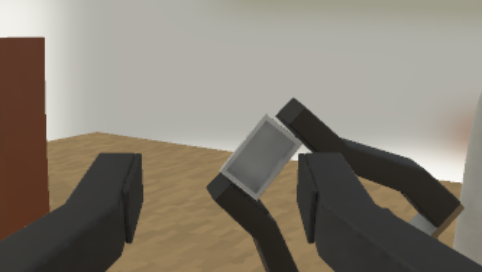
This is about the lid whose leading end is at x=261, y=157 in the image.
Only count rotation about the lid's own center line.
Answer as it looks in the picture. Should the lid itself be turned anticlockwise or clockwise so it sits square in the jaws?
Clockwise
